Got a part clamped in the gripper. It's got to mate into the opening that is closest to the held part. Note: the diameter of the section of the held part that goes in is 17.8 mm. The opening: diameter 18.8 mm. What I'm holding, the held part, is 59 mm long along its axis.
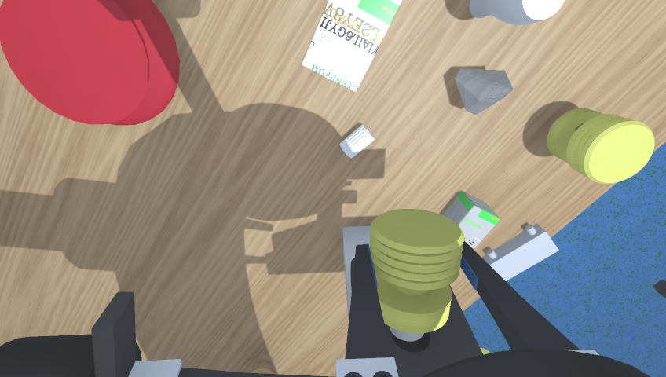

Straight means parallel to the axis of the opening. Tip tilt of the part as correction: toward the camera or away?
As correction, the tip should be tilted 6° away from the camera.
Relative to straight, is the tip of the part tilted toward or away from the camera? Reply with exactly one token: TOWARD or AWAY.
TOWARD
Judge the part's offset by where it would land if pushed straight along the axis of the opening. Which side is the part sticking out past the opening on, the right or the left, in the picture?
left
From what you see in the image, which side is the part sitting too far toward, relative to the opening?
The left
